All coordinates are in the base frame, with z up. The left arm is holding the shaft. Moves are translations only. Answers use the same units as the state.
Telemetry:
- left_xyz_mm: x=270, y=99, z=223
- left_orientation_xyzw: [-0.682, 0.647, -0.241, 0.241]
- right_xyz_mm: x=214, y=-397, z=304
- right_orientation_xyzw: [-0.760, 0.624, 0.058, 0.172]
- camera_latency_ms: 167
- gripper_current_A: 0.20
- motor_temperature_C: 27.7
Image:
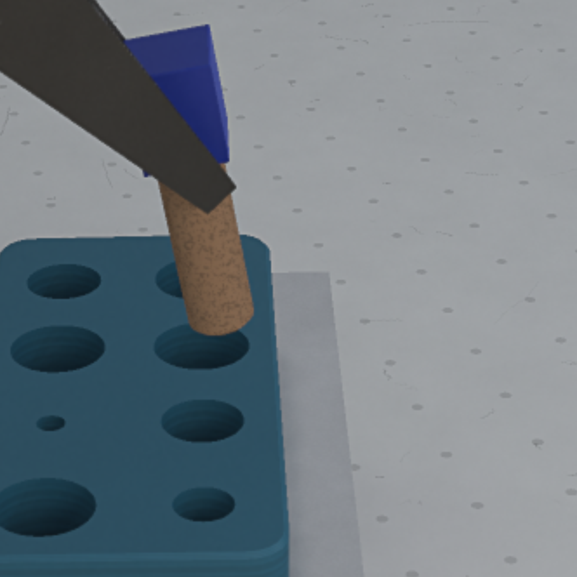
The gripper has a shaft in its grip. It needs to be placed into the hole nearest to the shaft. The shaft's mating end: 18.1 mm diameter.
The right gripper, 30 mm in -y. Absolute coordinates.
x=214, y=-427, z=304
